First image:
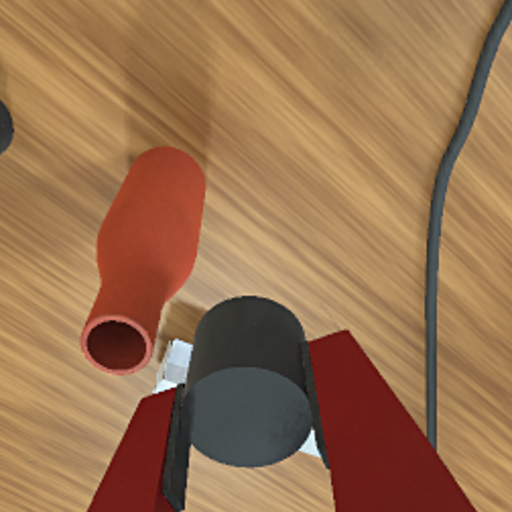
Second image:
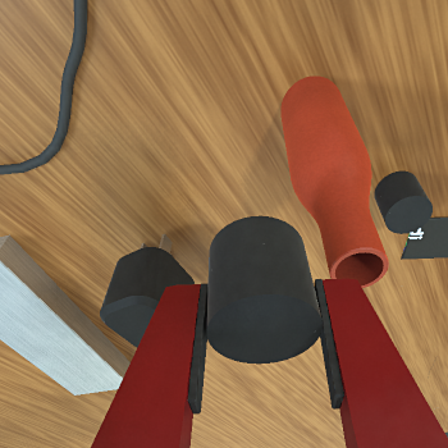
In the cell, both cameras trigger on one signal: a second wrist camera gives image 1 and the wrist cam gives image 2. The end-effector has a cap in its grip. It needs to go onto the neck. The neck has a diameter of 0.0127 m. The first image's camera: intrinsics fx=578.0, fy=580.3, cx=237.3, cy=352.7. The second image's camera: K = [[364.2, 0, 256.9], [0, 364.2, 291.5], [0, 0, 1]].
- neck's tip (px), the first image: (116, 346)
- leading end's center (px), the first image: (249, 344)
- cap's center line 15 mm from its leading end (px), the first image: (247, 400)
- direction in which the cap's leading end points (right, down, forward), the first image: [0.04, -0.57, 0.82]
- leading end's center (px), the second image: (257, 254)
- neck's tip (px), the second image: (359, 270)
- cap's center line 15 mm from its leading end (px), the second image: (262, 312)
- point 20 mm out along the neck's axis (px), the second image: (382, 348)
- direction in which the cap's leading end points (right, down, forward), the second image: [-0.07, -0.74, 0.67]
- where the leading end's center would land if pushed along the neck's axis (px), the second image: (256, 248)
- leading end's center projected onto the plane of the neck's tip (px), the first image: (249, 338)
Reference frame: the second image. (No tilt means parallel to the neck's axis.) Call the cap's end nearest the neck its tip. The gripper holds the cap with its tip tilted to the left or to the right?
The tip is tilted to the left.
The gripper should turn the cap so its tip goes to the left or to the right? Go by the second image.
So the tip goes to the right.
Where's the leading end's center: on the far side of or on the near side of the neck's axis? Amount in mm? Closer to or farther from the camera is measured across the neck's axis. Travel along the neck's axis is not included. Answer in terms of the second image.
near side, 11.5 mm
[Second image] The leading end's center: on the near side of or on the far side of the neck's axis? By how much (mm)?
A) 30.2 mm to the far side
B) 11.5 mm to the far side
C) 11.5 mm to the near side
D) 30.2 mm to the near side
C
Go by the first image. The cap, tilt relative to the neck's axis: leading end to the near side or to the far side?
near side
